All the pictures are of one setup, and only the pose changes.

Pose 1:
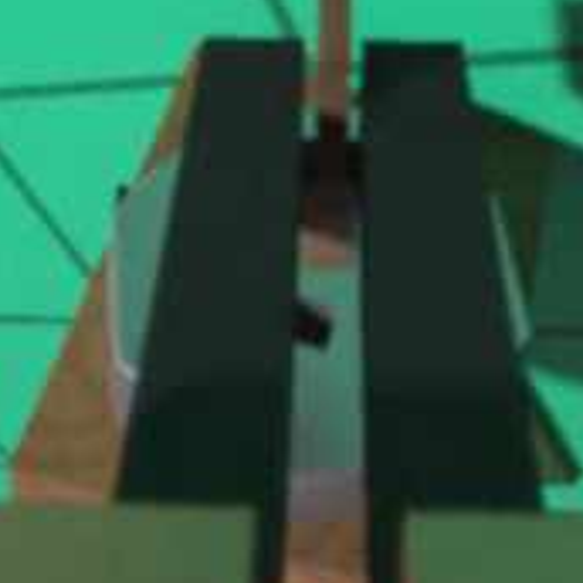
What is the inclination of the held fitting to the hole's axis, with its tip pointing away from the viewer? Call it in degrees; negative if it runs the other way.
0

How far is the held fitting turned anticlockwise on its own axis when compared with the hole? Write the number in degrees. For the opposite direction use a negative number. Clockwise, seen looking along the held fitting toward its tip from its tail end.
+13
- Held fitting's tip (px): (328, 249)
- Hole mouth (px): (308, 321)

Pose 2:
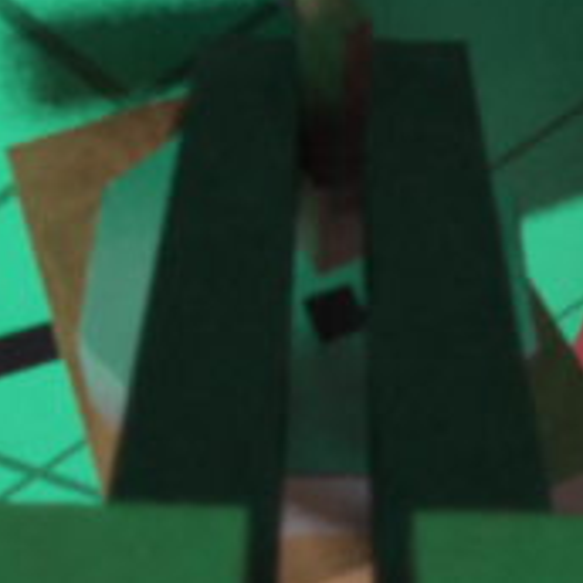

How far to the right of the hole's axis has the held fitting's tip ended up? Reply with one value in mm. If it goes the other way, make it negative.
-0.9

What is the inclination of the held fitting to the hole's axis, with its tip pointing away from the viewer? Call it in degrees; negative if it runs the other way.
0

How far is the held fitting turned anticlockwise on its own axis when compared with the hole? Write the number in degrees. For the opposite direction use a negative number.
+4
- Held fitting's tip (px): (328, 249)
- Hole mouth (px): (335, 312)

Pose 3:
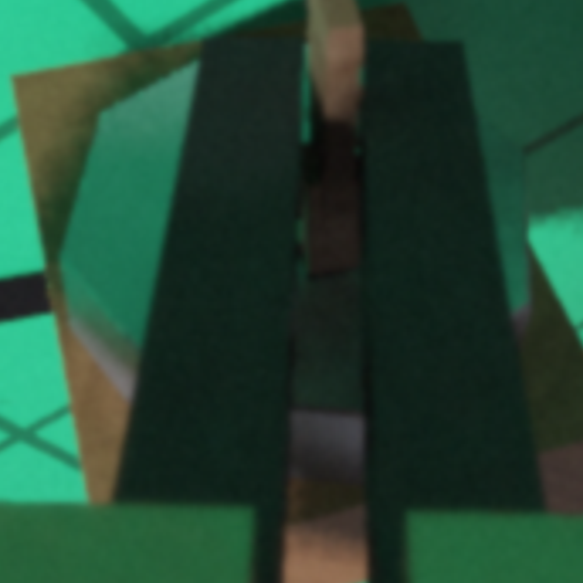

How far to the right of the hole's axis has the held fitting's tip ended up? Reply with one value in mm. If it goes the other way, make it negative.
+0.1

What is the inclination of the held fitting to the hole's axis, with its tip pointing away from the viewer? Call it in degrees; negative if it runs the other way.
+2

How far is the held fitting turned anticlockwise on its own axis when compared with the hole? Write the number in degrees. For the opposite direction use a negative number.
-6
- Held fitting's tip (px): (328, 249)
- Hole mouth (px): (326, 251)

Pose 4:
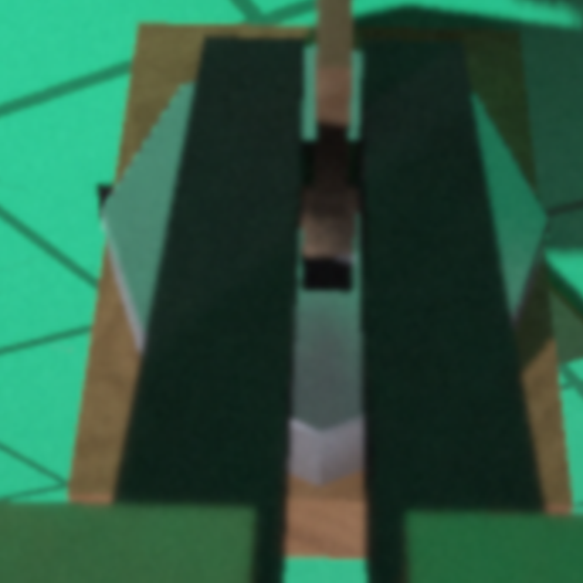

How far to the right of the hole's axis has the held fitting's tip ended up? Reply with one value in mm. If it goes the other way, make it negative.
0.0

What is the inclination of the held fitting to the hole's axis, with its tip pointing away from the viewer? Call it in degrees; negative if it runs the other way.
+5

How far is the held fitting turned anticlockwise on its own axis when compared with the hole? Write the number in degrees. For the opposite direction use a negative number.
+1
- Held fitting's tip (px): (328, 233)
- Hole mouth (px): (327, 267)

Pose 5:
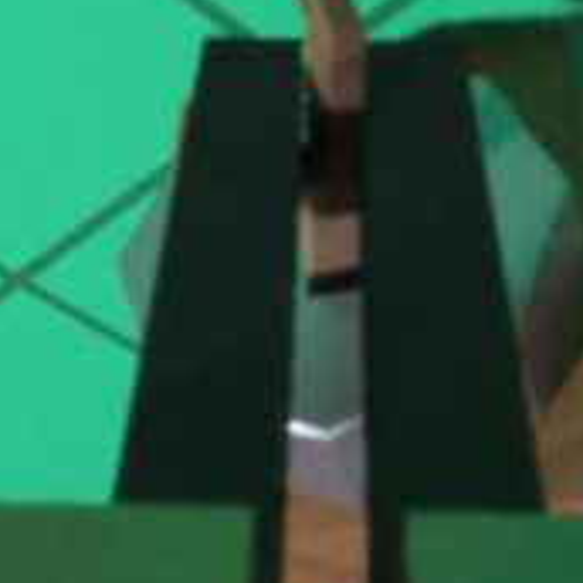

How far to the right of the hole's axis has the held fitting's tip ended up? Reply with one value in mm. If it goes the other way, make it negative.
+0.2

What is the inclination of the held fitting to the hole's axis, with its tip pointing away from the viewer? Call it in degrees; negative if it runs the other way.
+12

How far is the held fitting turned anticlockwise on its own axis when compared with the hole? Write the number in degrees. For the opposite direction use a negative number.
+16
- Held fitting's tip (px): (328, 249)
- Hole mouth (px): (334, 271)

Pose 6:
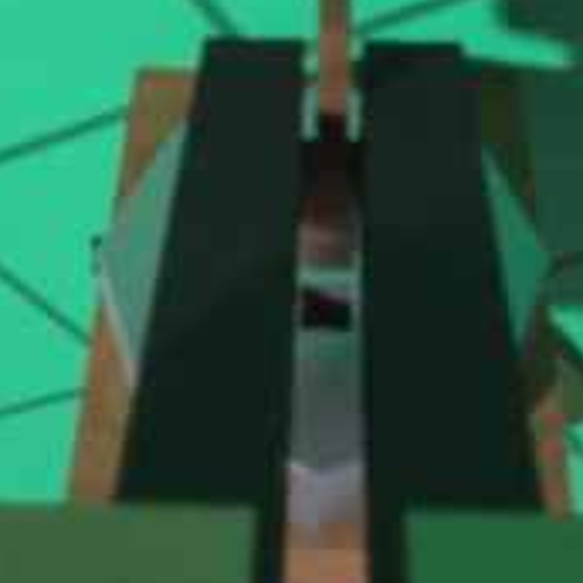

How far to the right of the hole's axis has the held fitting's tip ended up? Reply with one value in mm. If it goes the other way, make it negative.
0.0

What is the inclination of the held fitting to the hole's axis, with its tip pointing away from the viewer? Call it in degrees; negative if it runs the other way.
0

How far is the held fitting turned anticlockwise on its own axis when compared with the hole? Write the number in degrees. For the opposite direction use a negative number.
0
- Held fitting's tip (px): (328, 249)
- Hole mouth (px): (326, 306)
